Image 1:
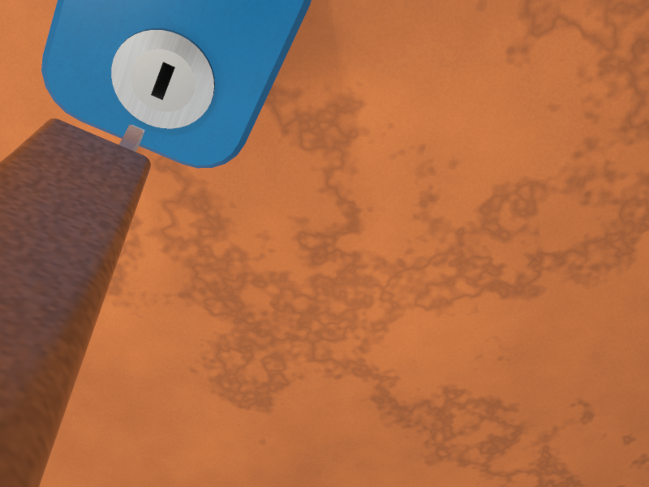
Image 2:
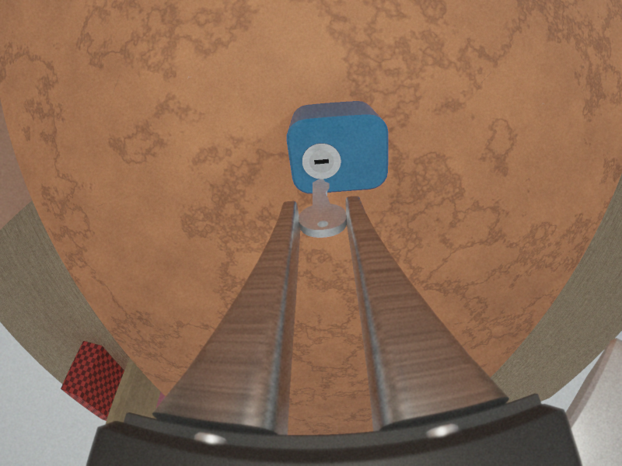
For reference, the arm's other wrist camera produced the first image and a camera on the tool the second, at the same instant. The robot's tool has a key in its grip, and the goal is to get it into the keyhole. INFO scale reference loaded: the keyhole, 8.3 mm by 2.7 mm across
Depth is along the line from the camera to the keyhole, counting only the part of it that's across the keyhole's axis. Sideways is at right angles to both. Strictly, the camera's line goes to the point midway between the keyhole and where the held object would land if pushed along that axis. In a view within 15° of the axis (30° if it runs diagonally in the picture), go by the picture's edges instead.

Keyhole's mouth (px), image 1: [162, 81]
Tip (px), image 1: [136, 132]
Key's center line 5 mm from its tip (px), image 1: [130, 144]
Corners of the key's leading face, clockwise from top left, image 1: [132, 124], [145, 130], [141, 140], [128, 135]
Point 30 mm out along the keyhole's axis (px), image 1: [129, 139]
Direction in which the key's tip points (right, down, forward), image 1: [0.00, -0.54, 0.84]
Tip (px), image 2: [321, 181]
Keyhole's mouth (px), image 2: [321, 161]
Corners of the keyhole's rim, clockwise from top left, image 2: [314, 160], [328, 158], [328, 163], [314, 164]
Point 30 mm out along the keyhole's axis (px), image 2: [322, 184]
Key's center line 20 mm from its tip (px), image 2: [322, 201]
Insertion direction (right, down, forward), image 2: [0.01, -0.59, 0.81]
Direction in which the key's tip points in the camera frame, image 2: [0.01, -0.59, 0.81]
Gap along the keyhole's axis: 25.1 mm
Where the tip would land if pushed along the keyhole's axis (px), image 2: [320, 162]
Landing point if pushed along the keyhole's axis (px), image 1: [163, 85]
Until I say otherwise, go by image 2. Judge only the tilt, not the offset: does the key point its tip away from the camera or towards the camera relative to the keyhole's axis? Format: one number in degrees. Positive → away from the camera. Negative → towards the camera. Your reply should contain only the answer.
0
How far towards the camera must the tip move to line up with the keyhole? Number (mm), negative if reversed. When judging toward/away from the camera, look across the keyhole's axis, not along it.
0.4
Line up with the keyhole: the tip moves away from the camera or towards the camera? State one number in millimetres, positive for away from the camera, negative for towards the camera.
-0.4
